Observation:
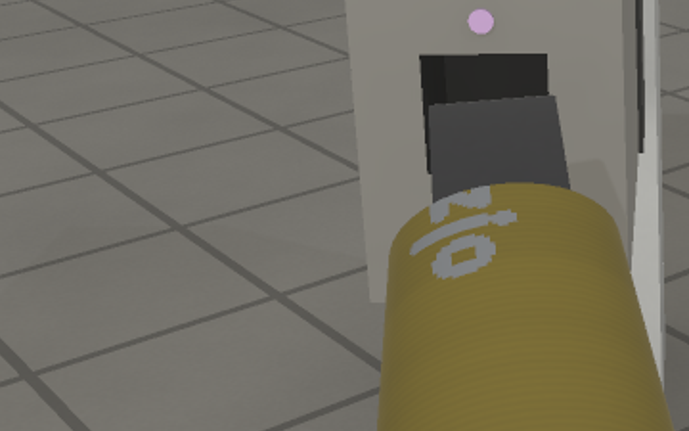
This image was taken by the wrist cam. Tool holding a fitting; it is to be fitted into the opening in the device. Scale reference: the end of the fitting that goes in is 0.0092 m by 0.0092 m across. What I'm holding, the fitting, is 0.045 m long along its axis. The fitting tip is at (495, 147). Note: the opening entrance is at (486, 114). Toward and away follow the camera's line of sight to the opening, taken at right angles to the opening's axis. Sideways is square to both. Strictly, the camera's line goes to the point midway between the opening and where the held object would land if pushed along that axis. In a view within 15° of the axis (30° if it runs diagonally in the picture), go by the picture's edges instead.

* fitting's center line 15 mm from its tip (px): (509, 282)
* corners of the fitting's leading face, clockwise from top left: (431, 105), (551, 94), (556, 186), (441, 197)
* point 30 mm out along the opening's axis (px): (428, 268)
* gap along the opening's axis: 9.8 mm
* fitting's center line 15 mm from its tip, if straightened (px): (469, 225)
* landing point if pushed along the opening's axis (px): (509, 106)
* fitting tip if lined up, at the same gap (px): (470, 155)
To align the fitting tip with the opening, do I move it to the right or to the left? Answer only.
left
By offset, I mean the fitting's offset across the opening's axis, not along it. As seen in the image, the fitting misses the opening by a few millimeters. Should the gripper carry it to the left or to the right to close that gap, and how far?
To the left, 1.5 mm
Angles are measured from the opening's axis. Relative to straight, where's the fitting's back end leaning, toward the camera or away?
It's leaning away from the camera.
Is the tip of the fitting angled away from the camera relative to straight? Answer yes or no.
no
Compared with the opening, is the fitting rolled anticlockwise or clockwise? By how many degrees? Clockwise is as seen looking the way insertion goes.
0°
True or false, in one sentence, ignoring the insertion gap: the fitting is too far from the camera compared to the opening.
False, it is not too far from the camera.
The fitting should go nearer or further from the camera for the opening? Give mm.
Further, 1.3 mm.
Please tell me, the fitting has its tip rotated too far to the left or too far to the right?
Too far to the left.
